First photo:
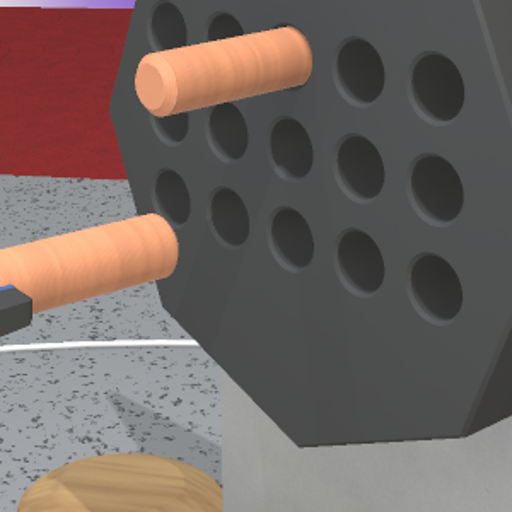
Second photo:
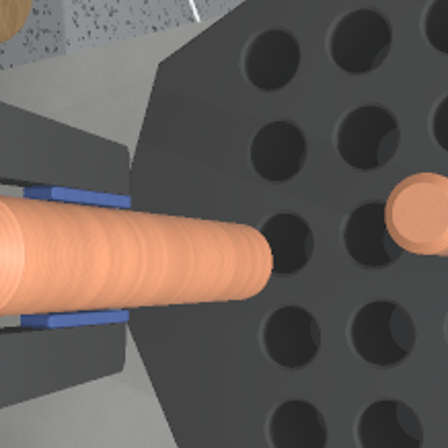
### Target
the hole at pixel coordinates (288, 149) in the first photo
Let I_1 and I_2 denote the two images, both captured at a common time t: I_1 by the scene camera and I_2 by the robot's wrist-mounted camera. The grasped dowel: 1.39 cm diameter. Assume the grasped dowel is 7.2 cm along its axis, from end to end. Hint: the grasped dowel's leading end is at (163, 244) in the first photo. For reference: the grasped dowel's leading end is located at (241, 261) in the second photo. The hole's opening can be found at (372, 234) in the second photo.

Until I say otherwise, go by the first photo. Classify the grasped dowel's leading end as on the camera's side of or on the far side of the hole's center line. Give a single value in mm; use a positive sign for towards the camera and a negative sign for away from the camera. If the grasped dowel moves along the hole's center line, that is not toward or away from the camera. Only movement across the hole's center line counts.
+0.8
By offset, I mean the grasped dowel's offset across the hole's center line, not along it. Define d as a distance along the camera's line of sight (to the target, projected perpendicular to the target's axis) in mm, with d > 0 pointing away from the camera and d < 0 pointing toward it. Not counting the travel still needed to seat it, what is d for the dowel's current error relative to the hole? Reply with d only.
-0.8
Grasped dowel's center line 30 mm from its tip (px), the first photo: (49, 273)
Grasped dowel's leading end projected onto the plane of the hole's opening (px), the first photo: (306, 201)
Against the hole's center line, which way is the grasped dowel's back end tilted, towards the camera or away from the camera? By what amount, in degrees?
Towards, 1°
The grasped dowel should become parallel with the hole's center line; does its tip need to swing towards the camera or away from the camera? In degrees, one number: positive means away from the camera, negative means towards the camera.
-1
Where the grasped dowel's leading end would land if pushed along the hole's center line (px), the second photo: (326, 263)
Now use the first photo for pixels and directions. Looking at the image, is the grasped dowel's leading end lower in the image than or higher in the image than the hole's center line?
Lower
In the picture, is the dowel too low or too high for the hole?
It's too low in the picture.
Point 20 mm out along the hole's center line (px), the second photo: (341, 230)
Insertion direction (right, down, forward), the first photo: [0.77, -0.13, 0.62]
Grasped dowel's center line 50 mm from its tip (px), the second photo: (81, 257)
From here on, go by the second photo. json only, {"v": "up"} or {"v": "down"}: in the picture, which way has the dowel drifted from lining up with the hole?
{"v": "down"}
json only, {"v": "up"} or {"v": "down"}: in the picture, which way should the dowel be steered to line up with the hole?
{"v": "up"}
